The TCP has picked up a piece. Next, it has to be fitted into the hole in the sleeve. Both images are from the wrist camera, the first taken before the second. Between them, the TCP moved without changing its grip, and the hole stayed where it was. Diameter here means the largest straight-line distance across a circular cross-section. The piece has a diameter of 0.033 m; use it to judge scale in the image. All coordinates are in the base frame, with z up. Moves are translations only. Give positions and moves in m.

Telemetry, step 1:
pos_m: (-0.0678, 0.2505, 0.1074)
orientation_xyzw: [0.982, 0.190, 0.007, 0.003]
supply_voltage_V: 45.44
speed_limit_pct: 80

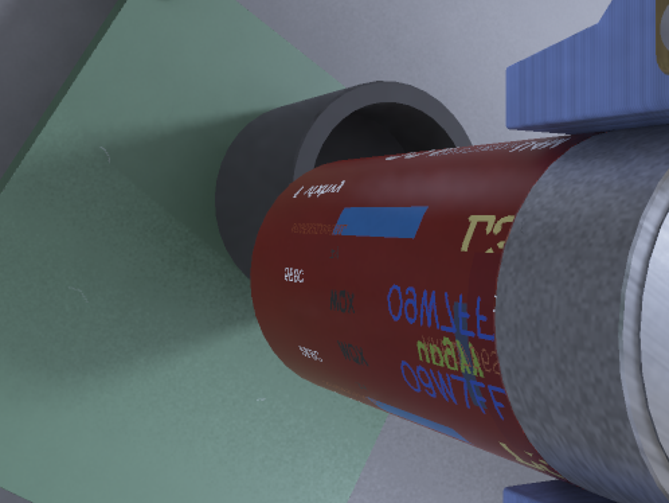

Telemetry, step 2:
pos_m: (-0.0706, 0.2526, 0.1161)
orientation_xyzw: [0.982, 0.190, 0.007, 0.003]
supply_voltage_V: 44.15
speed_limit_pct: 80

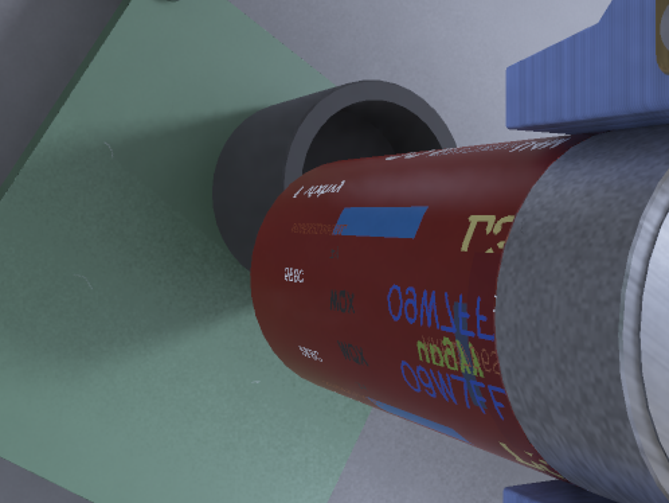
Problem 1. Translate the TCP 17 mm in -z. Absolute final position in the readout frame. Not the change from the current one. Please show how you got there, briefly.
Now at (-0.0706, 0.2526, 0.1161)
Move by (0.0000, 0.0000, -0.0170)
x: -0.0706 + 0.0000 = -0.0706
y: 0.2526 + 0.0000 = 0.2526
z: 0.1161 - 0.0170 = 0.0991
Answer: (-0.0706, 0.2526, 0.0991)

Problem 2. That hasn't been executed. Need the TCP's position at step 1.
(-0.0678, 0.2505, 0.1074)
